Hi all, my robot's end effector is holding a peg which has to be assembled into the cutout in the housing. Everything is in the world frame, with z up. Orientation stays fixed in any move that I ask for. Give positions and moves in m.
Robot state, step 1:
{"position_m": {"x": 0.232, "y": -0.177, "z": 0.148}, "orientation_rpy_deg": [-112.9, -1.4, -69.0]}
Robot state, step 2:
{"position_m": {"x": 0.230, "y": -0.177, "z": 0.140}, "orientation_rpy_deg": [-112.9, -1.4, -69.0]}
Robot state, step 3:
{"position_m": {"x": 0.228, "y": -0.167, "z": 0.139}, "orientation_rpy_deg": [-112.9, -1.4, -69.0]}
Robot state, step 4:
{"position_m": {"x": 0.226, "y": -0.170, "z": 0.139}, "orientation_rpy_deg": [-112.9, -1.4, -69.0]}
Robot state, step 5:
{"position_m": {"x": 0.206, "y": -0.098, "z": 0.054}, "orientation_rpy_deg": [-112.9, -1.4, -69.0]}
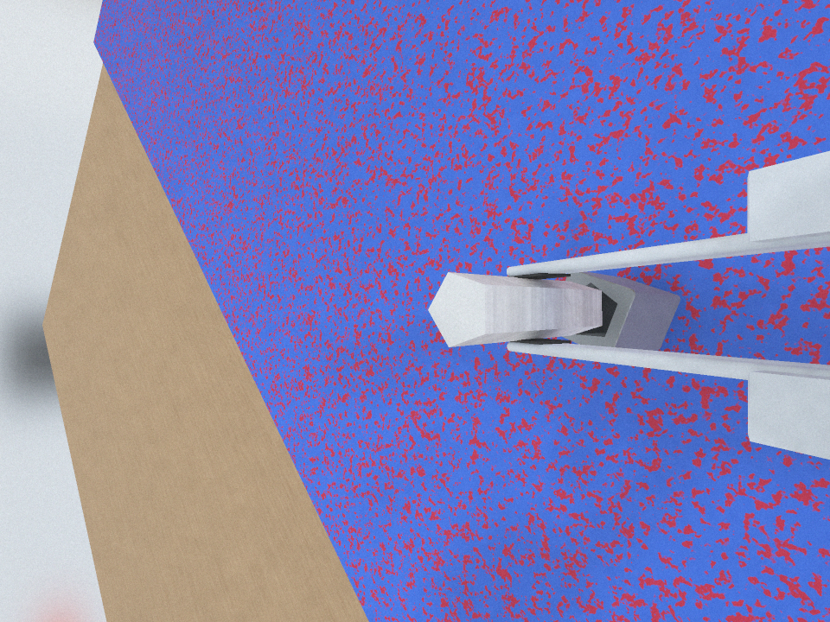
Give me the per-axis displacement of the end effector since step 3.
{"x": -0.022, "y": 0.069, "z": -0.085}
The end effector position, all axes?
{"x": 0.206, "y": -0.098, "z": 0.054}
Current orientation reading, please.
[-112.9, -1.4, -69.0]
